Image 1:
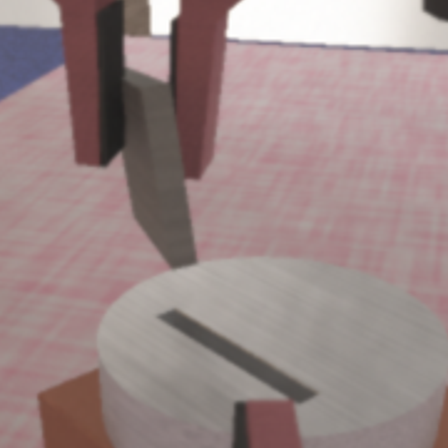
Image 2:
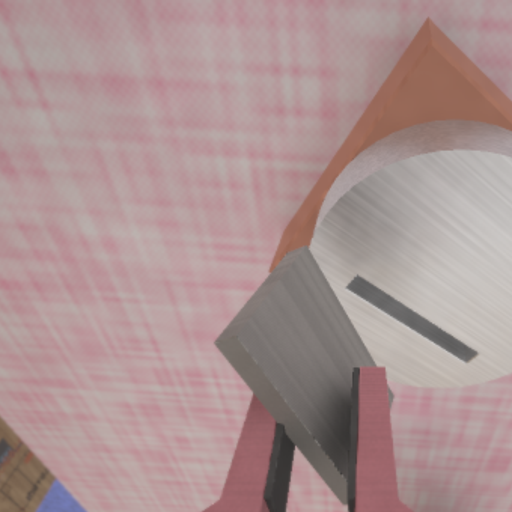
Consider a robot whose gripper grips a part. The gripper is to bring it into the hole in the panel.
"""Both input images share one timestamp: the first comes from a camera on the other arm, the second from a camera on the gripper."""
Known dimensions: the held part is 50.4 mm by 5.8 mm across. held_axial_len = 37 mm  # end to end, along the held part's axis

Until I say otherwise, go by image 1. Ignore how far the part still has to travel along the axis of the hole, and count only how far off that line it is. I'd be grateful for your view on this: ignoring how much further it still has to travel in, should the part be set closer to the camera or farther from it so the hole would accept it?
closer
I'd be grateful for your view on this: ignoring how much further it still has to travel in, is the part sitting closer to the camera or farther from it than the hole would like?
farther
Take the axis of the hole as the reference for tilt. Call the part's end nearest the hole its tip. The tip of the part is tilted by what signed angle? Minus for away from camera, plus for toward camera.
+8°
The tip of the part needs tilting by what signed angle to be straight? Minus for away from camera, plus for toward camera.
-8°
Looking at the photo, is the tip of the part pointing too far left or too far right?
It's pointing too far right.
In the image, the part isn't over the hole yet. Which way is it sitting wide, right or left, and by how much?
Left, 16.2 mm
